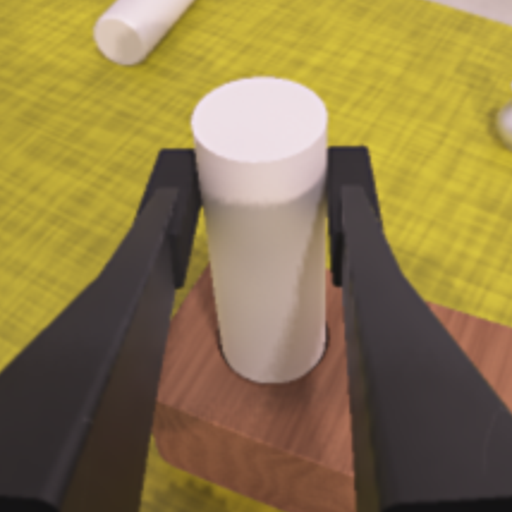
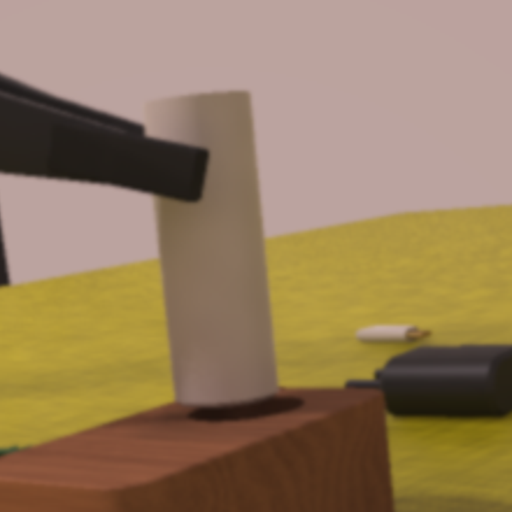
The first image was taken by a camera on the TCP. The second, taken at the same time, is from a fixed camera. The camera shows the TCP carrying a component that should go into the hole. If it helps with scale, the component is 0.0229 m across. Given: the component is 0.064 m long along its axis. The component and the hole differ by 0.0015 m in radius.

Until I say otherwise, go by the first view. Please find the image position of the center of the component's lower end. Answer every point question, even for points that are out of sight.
[273, 343]
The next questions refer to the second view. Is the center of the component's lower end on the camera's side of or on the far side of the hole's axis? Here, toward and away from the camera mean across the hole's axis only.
far side
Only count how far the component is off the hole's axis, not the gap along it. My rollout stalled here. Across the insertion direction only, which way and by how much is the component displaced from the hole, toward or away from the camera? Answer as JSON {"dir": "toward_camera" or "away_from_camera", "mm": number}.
{"dir": "away_from_camera", "mm": 1}
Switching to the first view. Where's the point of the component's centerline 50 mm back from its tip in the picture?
[262, 179]
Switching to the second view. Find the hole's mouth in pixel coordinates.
[246, 408]
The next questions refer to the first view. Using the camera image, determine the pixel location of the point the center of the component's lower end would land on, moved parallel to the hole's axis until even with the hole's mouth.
[273, 349]
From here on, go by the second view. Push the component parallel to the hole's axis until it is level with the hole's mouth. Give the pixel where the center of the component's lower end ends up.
[228, 410]
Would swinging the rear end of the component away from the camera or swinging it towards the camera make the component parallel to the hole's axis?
towards
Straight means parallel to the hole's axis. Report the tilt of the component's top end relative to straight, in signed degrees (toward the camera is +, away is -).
-2°
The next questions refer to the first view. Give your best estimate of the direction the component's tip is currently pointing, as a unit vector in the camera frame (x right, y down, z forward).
[0.01, 0.74, 0.67]
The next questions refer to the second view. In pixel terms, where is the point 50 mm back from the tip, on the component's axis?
[203, 167]
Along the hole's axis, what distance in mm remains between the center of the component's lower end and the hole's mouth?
2 mm
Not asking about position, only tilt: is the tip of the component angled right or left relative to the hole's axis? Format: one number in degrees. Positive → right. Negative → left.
-1
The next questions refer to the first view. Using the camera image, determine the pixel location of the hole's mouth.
[272, 335]
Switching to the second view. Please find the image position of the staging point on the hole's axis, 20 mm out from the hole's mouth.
[235, 318]
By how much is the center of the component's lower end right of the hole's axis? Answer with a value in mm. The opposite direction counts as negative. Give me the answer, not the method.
-4
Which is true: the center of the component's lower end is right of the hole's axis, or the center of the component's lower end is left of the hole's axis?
left
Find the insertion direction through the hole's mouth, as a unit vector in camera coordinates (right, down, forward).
[0.12, 0.97, 0.22]
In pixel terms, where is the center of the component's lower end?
[227, 399]
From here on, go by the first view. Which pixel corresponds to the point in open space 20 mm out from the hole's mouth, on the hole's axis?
[272, 279]
